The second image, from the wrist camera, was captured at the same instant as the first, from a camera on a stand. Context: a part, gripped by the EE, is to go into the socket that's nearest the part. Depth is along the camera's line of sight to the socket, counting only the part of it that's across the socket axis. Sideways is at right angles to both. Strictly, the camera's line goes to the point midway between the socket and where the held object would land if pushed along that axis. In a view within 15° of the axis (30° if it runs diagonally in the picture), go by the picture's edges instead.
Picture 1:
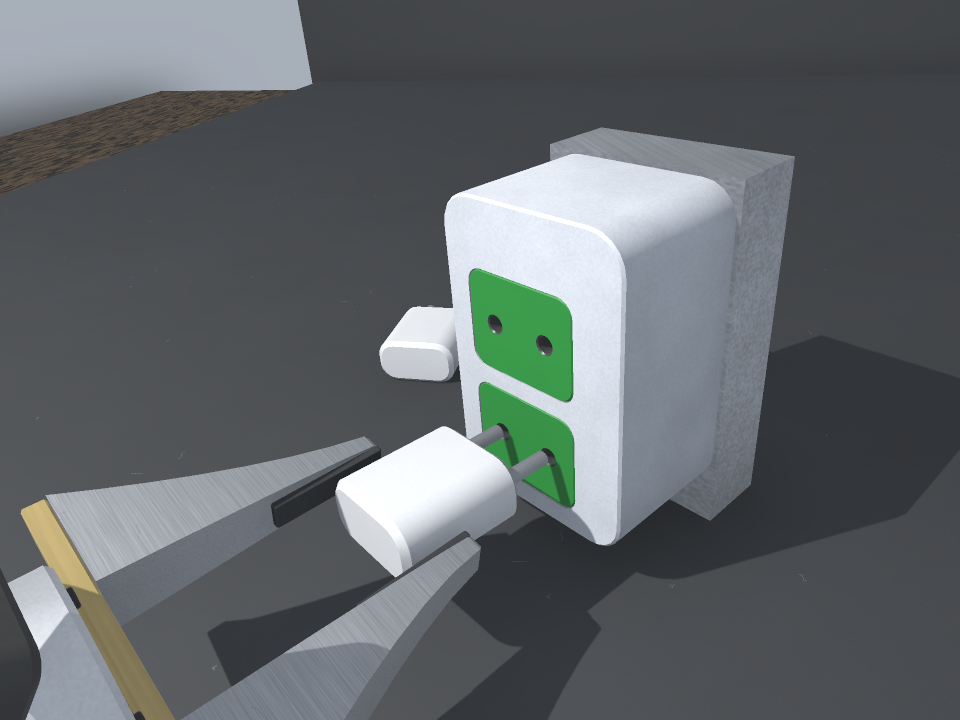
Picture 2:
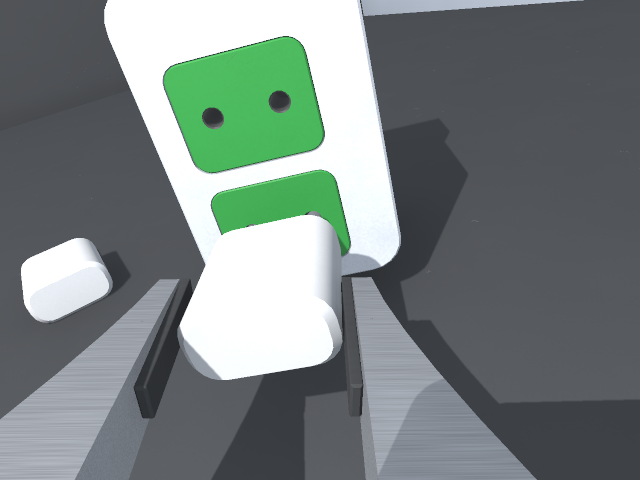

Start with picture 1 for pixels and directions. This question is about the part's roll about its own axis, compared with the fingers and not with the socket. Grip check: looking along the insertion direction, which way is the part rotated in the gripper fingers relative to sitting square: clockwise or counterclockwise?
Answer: Counterclockwise
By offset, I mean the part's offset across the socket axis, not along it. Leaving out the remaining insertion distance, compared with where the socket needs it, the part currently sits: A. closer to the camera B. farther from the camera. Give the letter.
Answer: A
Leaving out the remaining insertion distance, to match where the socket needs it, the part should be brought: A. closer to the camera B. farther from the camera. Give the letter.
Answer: B
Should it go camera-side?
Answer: No.
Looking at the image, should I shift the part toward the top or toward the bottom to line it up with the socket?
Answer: Shift it toward the bottom of the image.
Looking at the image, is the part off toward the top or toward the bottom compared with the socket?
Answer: It's off toward the top of the image.
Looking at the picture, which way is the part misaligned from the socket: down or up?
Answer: Up
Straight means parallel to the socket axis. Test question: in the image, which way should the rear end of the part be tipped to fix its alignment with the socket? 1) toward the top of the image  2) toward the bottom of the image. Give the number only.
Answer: 2
